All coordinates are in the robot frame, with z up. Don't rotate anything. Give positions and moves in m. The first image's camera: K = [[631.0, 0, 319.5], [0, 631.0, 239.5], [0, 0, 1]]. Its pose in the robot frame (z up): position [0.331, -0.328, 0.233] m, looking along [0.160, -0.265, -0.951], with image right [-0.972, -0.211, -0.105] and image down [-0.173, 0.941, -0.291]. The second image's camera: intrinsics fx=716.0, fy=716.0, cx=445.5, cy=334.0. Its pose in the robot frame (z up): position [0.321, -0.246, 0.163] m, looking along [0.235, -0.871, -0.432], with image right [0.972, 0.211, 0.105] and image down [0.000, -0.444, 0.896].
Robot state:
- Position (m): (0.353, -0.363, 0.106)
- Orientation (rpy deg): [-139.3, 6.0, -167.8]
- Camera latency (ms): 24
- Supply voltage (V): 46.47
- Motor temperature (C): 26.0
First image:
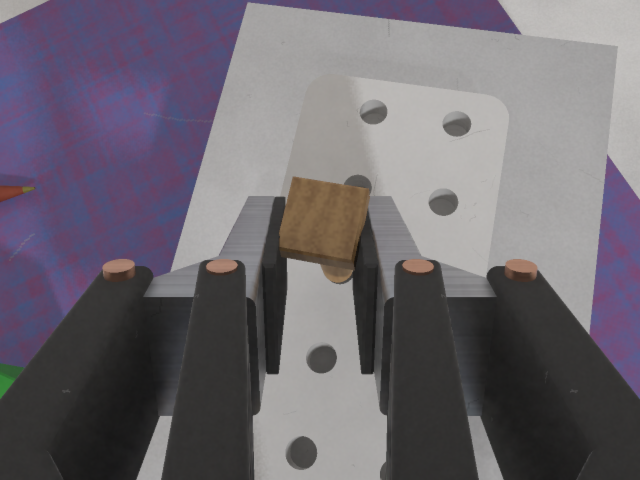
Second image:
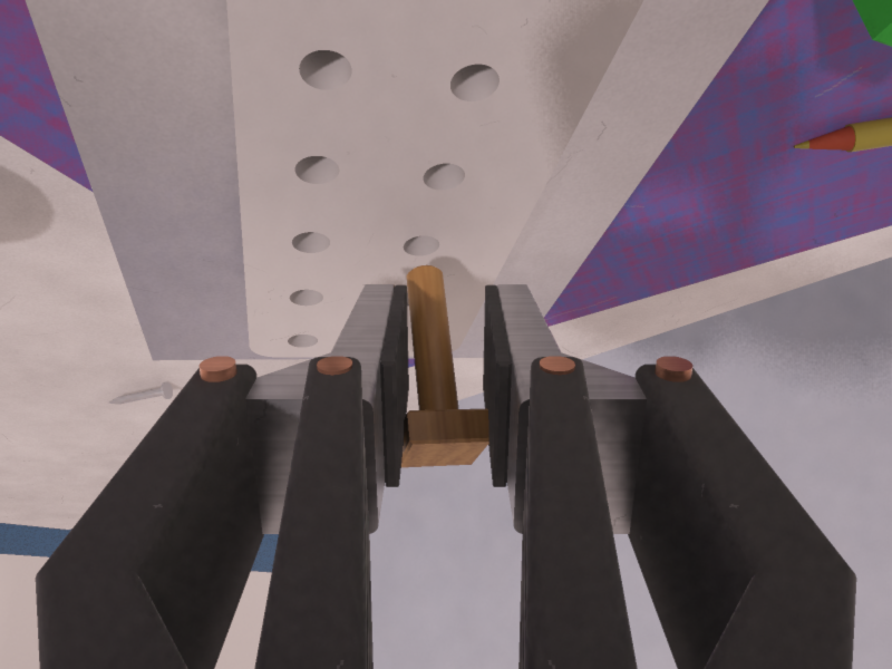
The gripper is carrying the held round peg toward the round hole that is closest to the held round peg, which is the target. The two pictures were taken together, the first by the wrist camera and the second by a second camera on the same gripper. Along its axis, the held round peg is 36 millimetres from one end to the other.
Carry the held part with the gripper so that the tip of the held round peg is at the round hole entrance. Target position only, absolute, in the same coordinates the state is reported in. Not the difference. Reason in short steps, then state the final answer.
Now at (0.353, -0.363, 0.106)
Move by (0.000, -0.001, -0.007)
x: 0.353 + 0.000 = 0.353
y: -0.363 - 0.001 = -0.364
z: 0.106 - 0.007 = 0.099
Final answer: (0.353, -0.364, 0.099)

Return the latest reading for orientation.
[-139.3, 6.0, -167.8]
